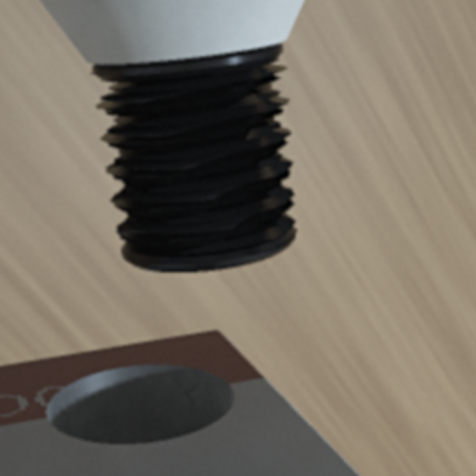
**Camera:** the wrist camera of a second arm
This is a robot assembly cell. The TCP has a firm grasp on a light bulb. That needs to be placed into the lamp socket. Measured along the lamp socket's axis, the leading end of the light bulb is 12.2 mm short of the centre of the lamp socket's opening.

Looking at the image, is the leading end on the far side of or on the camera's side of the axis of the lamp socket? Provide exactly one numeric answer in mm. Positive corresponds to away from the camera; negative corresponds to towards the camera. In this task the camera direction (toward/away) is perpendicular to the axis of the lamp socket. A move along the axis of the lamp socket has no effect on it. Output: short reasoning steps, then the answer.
Leading end at [209, 248], lamp socket at [140, 401]
Gap along the axis ≈ 12.2 mm
Pushed straight in, it lands at [218, 393]
Its miss has a component of 1.8 px away from the camera
Scale that way ≈ 4.99 px/mm
Offset = 1.8 / 4.99 = 0.4 mm
=> +0.4
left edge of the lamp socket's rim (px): [46, 408]
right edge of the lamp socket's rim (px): [234, 393]
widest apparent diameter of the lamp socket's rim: 188 px
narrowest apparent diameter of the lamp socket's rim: 78 px
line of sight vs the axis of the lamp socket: 66°
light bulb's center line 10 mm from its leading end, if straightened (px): [200, 110]
